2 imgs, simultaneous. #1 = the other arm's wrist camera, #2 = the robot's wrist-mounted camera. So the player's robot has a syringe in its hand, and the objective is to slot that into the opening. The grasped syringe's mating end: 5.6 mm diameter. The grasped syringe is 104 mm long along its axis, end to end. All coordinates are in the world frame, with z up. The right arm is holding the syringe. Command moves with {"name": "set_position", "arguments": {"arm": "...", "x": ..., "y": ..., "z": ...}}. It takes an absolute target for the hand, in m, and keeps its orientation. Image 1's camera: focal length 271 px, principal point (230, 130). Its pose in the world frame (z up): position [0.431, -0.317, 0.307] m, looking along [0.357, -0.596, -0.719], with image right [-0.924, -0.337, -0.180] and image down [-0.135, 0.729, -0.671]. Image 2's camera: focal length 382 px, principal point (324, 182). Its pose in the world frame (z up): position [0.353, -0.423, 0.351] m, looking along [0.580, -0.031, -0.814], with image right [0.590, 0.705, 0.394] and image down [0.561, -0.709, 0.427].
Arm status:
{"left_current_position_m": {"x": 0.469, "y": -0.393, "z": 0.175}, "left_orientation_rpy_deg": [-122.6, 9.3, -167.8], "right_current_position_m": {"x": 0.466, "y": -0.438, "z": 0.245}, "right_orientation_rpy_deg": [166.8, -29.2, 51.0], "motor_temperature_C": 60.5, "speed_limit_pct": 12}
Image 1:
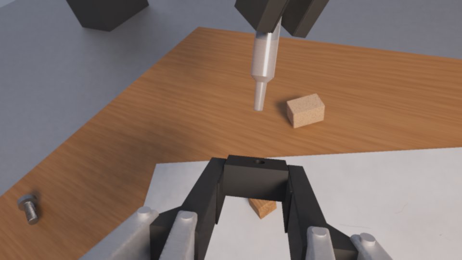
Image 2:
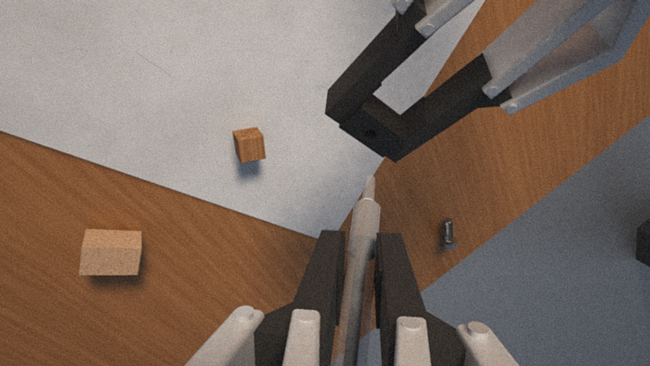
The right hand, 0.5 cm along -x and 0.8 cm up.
{"name": "set_position", "arguments": {"arm": "right", "x": 0.461, "y": -0.438, "z": 0.253}}
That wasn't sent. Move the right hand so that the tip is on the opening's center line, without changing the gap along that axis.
{"name": "set_position", "arguments": {"arm": "right", "x": 0.463, "y": -0.438, "z": 0.245}}
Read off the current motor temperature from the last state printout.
60.5 C
